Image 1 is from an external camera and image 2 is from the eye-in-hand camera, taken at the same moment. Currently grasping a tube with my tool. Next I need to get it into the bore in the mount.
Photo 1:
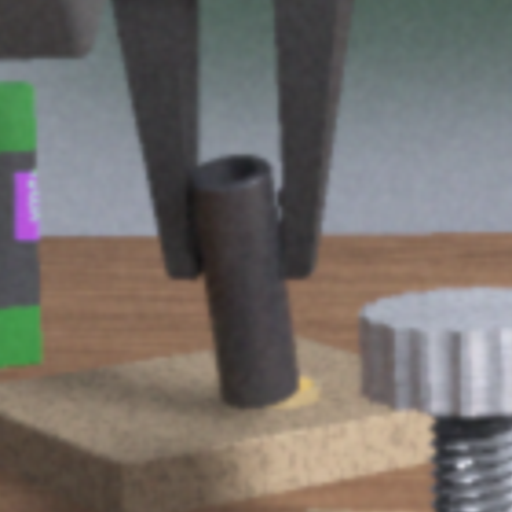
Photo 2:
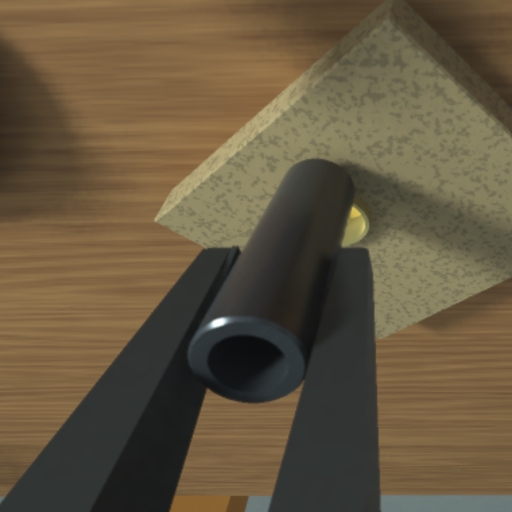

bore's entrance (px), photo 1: (274, 385)
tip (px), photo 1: (260, 388)
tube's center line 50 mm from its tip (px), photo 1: (235, 209)
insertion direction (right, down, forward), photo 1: [0.02, 1.00, 0.05]
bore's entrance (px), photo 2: (329, 222)
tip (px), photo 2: (318, 190)
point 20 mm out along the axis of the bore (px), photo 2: (315, 277)
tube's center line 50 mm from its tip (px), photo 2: (265, 320)
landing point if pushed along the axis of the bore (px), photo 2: (320, 182)
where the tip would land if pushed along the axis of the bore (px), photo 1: (260, 400)
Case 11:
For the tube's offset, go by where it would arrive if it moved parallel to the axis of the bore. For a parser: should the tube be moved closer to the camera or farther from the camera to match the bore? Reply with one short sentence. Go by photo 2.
It should be moved farther from the camera.
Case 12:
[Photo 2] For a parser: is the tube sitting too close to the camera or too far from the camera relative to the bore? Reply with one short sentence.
It is too close to the camera.
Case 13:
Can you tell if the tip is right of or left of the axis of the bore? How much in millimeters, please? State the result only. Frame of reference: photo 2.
left, 6 mm
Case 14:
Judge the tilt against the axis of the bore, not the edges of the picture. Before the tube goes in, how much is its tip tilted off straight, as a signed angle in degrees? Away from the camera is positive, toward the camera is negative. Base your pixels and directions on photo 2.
+17°
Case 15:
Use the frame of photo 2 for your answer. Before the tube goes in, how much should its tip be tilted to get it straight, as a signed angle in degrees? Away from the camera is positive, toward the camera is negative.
-17°
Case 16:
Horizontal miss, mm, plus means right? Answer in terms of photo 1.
-4 mm
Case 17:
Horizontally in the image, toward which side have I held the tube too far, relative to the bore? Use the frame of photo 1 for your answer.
The left.
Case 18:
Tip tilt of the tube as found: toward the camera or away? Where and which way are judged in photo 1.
As found, the tip is tilted 16° away from the camera.
